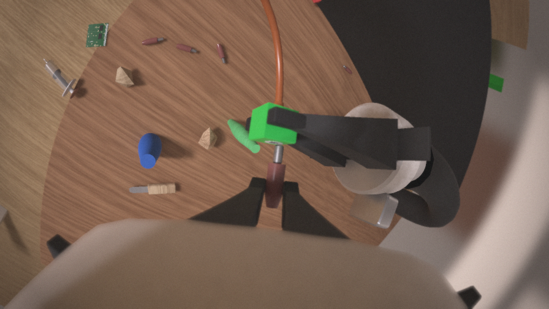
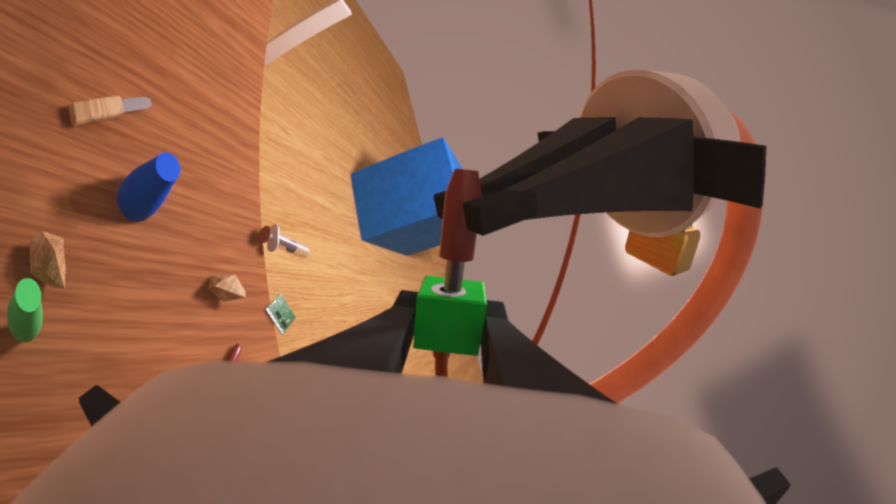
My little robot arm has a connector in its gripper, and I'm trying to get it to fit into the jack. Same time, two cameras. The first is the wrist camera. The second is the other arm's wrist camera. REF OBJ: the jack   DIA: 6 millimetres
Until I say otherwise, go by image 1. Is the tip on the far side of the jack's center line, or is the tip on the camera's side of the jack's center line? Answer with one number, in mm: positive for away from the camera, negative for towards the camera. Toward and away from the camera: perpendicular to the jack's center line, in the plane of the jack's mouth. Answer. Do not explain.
0.6
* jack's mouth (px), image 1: (273, 142)
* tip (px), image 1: (279, 145)
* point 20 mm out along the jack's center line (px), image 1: (269, 176)
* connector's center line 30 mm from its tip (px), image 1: (273, 195)
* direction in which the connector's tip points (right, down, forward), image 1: [0.12, -0.99, 0.08]
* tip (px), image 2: (452, 291)
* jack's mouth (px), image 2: (448, 289)
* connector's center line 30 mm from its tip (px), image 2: (463, 193)
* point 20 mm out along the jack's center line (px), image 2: (455, 228)
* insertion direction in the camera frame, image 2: [-0.11, 0.97, 0.24]
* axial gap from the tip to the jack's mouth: 1.0 mm
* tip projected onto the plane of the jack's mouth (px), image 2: (452, 294)
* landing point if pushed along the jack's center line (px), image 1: (279, 143)
